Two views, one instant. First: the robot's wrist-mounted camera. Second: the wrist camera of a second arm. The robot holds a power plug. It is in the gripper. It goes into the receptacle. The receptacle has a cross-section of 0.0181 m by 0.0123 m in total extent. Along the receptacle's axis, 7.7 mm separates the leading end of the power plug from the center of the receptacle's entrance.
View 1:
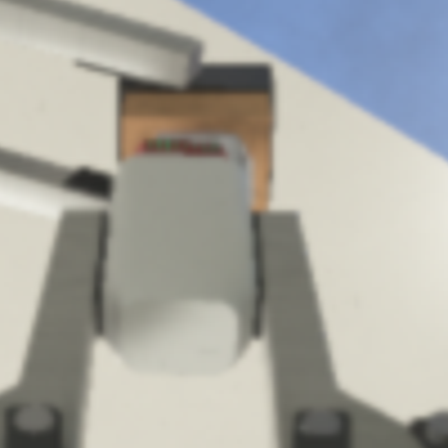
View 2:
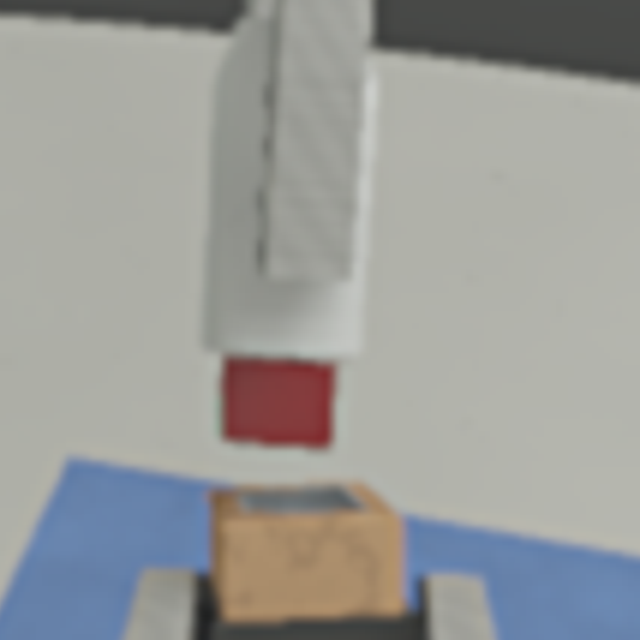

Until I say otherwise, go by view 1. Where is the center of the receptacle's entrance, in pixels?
x=196, y=169
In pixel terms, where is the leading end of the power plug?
x=180, y=170
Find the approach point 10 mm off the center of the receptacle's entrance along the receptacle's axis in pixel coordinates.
x=198, y=194
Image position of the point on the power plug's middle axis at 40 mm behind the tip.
x=179, y=311
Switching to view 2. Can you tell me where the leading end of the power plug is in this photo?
x=271, y=438
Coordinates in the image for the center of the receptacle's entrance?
x=299, y=499
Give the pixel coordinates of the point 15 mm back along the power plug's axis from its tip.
x=279, y=306
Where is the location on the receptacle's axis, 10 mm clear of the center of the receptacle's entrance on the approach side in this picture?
x=297, y=413
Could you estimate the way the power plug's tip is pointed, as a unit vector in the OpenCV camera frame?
[-0.06, 0.98, 0.20]
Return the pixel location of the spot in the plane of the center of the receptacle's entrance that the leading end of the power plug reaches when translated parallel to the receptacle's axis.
x=273, y=504
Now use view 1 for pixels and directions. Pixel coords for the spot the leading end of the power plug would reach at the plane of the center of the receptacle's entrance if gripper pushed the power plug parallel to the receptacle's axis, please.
x=180, y=152
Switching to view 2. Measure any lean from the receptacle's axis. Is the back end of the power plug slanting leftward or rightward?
It slants rightward.
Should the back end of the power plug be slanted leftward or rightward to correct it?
It should be slanted leftward.
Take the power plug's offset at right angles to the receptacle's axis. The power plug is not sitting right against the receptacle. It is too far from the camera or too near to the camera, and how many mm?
Too near to the camera, by 3.3 mm.
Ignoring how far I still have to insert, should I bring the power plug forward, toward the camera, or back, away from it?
I should bring it back.
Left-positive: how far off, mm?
3.0 mm
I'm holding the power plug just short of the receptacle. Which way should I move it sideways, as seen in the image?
Right.
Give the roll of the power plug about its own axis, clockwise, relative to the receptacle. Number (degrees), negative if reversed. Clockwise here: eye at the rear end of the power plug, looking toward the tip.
2
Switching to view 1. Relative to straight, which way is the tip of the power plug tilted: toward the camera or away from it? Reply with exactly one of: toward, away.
toward
